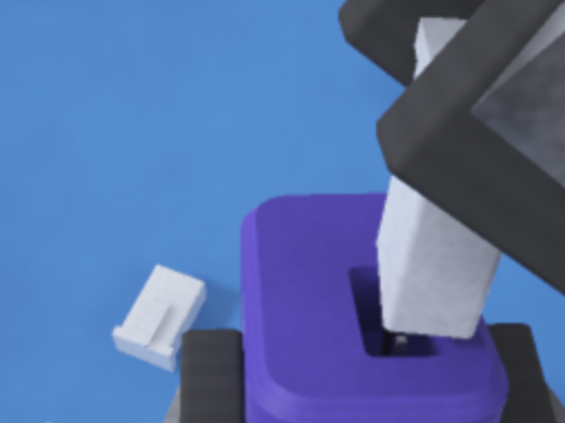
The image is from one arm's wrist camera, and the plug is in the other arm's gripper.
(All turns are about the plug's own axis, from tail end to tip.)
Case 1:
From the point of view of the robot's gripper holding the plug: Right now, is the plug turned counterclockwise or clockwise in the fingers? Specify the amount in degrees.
Clockwise, 5.5°
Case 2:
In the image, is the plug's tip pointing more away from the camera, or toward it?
Away
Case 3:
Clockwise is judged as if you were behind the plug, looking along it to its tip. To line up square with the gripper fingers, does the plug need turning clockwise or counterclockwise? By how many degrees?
Counterclockwise, 5.5°
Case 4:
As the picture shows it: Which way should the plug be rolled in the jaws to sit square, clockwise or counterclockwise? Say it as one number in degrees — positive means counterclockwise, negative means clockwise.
5.5
